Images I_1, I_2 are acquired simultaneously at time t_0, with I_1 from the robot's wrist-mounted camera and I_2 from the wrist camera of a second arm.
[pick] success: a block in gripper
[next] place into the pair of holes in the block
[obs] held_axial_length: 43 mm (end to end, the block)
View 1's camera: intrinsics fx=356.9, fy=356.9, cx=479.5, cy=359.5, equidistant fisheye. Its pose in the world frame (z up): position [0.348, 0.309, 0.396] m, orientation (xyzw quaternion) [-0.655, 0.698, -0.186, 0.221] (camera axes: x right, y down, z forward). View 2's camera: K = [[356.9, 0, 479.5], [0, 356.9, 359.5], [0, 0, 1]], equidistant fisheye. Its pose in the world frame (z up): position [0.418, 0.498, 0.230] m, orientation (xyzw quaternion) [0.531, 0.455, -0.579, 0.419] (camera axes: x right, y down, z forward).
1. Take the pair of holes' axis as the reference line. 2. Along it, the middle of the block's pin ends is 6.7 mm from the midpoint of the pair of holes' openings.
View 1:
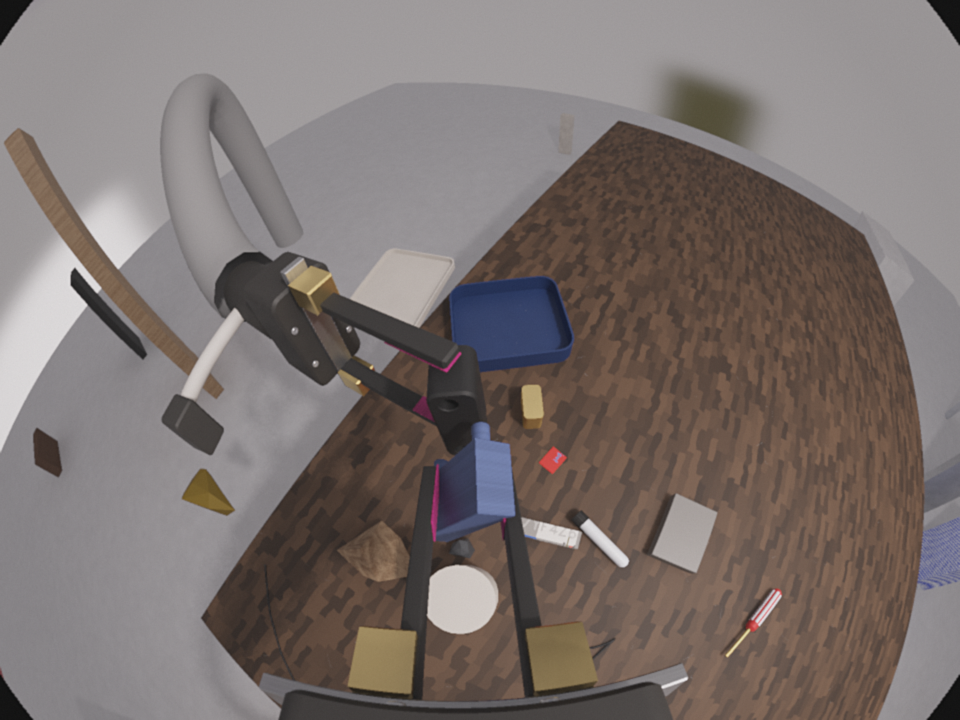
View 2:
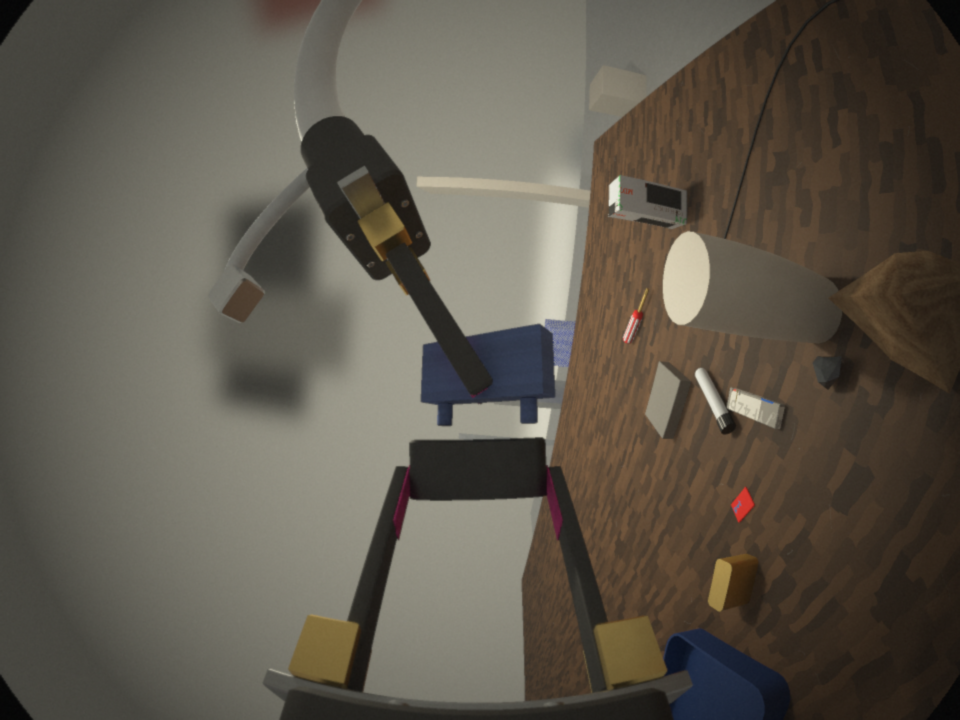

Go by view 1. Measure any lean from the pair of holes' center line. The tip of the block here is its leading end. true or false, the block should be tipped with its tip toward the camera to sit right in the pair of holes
false

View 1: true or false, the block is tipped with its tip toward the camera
true
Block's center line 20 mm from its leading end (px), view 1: (459, 483)

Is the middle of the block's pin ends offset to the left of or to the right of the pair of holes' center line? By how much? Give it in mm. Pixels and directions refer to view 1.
Right, 1.0 mm

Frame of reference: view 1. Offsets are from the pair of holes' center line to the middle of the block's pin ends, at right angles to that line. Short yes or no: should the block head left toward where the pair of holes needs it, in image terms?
Yes

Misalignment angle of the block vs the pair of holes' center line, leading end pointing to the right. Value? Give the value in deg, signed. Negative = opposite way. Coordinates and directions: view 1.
0
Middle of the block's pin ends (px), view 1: (458, 445)
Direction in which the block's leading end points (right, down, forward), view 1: [-0.04, -0.79, 0.62]
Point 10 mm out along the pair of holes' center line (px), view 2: (476, 418)
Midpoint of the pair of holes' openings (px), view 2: (476, 439)
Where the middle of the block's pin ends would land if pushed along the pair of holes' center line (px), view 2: (484, 439)

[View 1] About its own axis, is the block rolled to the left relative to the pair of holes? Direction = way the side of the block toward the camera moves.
No

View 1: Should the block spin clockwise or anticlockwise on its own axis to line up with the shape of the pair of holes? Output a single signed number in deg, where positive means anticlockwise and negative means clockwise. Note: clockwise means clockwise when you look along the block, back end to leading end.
+33

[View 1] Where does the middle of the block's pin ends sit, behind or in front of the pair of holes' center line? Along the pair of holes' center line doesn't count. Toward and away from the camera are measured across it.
Behind

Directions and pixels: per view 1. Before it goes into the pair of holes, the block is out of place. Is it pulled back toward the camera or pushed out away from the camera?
Pushed out
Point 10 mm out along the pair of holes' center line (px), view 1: (456, 448)

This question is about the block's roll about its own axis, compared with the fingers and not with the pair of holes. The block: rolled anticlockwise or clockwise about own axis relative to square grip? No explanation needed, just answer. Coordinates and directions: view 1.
Clockwise
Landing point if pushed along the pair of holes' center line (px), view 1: (458, 433)
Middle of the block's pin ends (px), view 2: (484, 425)
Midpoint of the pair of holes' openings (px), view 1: (456, 430)
